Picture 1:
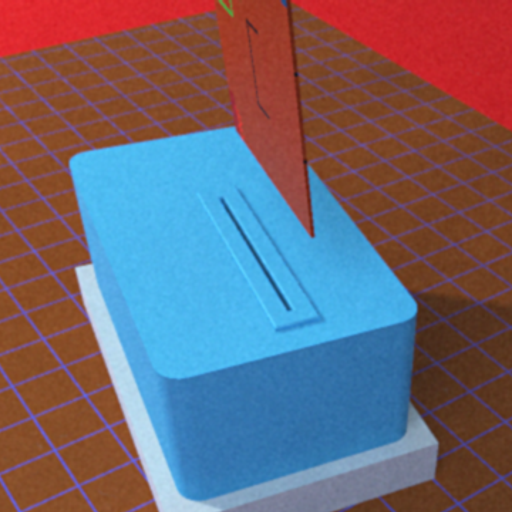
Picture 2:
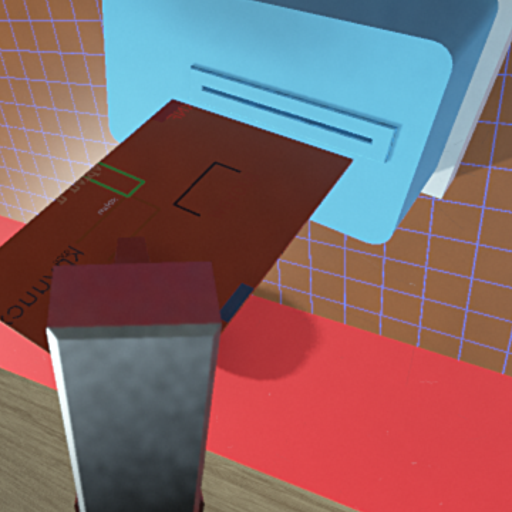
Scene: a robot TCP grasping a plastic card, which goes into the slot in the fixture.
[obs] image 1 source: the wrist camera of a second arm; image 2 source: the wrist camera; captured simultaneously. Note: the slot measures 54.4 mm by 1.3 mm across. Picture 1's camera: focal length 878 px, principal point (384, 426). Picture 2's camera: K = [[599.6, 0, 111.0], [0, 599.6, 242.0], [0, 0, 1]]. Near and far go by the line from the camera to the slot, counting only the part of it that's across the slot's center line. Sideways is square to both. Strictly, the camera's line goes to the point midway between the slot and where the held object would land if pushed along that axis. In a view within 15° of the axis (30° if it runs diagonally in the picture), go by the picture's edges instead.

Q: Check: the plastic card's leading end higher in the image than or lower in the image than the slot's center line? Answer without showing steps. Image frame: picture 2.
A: Higher
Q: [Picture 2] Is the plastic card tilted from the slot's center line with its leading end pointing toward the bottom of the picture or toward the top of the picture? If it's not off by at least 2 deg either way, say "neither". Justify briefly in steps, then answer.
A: Leading end at (255, 127)
50 mm back along its center line: (147, 238)
If it were straight, that would be at (146, 226)
The difference has a component of 10.3 px toward the bottom of the picture
At about 4.43 px/mm, that's 10.3 / 4.43 = 2.3 mm
Its back end leans asin(2.3 / 50) = 3° that way, so its leading end points toward the top of the picture
So: Up
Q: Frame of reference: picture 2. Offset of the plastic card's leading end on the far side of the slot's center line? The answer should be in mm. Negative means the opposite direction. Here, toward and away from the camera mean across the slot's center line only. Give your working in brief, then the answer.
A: Picture 2: leading end at (255, 127), slot at (280, 112)
Picture 1: leading end at (272, 180), slot at (253, 249)
Let g be the gap along the axis, d the offset away from picture 2's camera, and s the offset downward in picture 2
s ≈ -1.6 mm
In picture 2 it looks 7.2 mm out along the axis: 0.6 g + 0.8 d + 0.01 s = 7.2
In picture 1 it looks 16.1 mm out along the axis: 0.83 g + 0.17 d - 0.53 s = 16.1
Solving: g = 19.5 mm, d = -5.6 mm
So: -5.6
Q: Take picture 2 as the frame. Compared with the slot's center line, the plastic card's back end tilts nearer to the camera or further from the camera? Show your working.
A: If it were straight, the plastic card would be seen about 39° from end-on
It's seen about 43° from end-on
Its back end leans 43 - 39 = 4° further from the camera, so its leading end points nearer to the camera
So: Further
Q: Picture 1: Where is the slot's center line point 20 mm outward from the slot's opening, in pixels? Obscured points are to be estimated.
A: (248, 178)
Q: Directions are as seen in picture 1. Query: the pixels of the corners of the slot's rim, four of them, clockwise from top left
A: (220, 199), (224, 198), (291, 306), (286, 307)
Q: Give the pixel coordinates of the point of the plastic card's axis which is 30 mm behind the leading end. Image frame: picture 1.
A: (255, 57)
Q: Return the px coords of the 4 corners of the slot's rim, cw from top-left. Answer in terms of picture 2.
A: (205, 86), (368, 138), (367, 142), (204, 90)
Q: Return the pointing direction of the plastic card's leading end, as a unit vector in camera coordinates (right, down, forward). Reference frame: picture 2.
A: [0.61, -0.61, 0.51]
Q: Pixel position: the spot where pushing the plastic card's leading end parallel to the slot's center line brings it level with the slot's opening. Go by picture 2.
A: (288, 97)
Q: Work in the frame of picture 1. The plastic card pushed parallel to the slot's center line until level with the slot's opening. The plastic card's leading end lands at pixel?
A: (276, 248)
